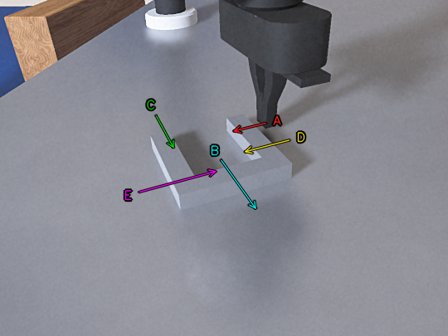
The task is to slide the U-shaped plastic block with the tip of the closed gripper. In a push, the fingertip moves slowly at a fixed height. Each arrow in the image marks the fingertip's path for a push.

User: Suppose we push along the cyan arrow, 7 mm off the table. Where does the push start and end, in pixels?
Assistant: From [221, 160] to [255, 208]

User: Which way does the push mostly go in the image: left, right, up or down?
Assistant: down

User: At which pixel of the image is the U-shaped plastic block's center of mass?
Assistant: [220, 160]

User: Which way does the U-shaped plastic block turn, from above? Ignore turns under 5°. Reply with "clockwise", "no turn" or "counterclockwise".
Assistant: no turn
